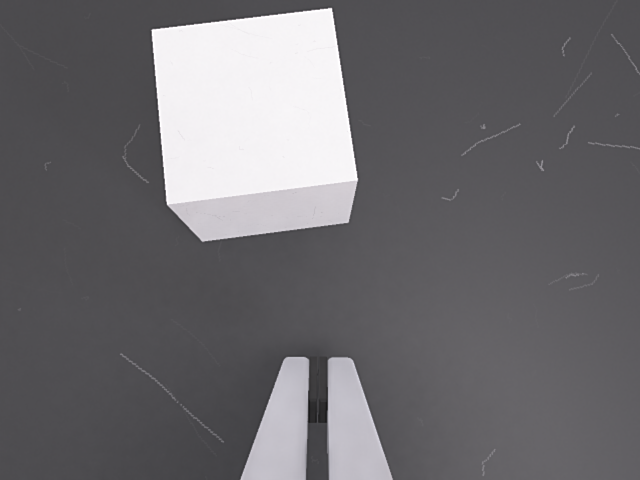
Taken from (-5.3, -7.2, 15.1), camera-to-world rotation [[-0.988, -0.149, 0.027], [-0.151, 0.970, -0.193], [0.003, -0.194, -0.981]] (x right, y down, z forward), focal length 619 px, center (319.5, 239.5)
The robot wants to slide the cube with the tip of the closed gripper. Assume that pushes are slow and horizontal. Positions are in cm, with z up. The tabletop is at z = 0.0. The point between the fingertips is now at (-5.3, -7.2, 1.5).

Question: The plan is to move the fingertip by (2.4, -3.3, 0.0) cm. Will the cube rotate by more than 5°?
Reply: Yes
